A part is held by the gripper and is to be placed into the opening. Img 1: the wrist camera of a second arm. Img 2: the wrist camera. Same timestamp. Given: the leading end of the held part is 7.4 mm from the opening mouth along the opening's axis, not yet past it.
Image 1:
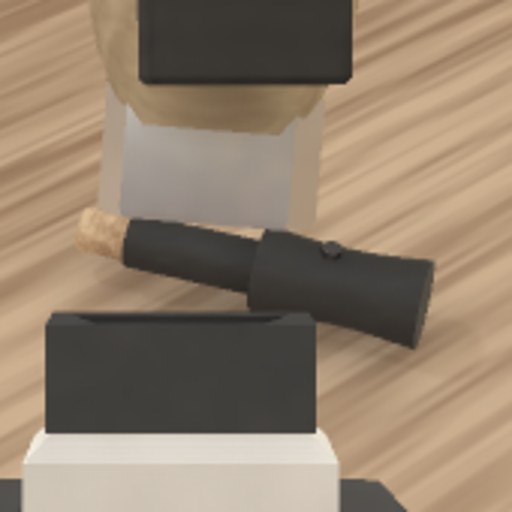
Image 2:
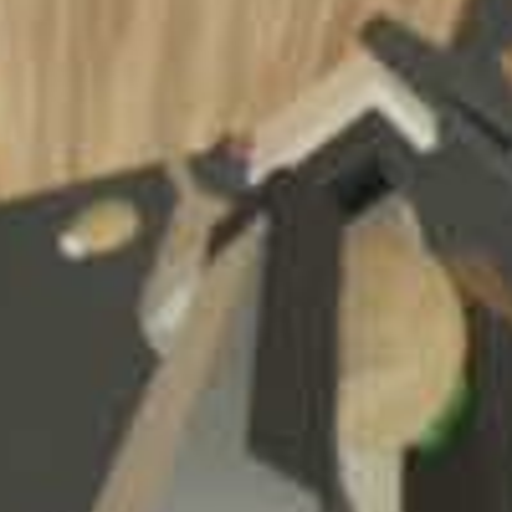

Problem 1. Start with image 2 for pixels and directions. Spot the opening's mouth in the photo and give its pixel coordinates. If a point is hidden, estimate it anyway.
(340, 201)

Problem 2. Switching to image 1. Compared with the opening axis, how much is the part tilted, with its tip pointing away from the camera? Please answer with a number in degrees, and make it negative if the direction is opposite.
-0.8

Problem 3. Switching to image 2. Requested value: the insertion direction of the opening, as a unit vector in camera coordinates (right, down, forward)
[0.05, -0.63, 0.77]

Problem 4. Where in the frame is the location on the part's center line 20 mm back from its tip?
(372, 339)

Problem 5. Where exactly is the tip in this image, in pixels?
(363, 239)

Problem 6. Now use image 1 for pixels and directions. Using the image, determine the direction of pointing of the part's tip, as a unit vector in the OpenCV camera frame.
[-0.08, 1.00, 0.00]

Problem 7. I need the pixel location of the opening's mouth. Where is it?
(180, 319)

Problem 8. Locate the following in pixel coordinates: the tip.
(204, 222)

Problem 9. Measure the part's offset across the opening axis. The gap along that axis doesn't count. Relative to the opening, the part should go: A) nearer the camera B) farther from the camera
B

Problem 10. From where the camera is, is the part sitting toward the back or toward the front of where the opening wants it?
front

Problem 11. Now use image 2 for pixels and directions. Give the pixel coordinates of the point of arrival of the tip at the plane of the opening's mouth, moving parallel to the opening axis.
(362, 204)

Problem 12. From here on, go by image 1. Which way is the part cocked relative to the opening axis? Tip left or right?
Left

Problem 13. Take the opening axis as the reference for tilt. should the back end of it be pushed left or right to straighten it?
left

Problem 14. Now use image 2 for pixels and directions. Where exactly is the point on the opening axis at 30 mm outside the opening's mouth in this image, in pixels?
(336, 360)

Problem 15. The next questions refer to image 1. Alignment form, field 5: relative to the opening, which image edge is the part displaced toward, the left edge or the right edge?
Right edge

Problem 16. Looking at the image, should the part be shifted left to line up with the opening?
Yes

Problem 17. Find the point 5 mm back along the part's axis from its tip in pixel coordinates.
(209, 154)

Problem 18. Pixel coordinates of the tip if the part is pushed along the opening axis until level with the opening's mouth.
(204, 322)

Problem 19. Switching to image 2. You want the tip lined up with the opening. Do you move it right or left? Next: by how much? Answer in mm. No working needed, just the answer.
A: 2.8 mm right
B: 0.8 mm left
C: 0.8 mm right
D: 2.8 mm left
D
